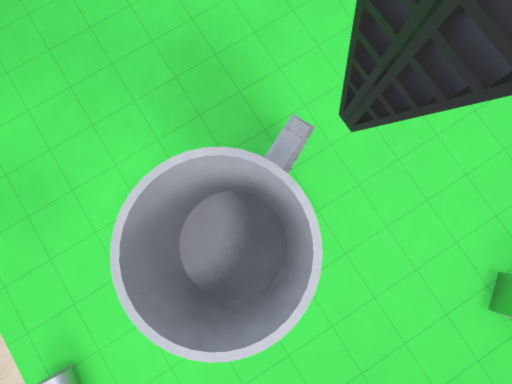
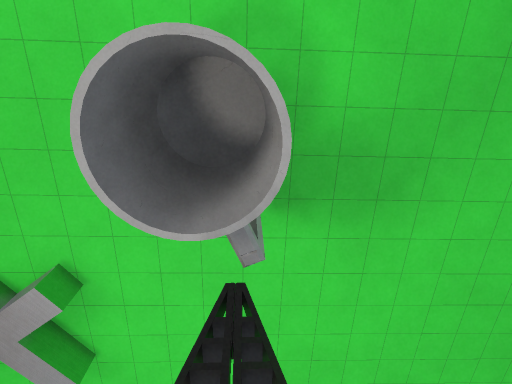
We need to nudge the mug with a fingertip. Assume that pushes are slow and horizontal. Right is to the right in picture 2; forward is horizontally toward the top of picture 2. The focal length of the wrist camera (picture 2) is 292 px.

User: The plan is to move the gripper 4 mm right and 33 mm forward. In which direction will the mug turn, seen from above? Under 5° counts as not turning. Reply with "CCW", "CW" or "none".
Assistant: CCW
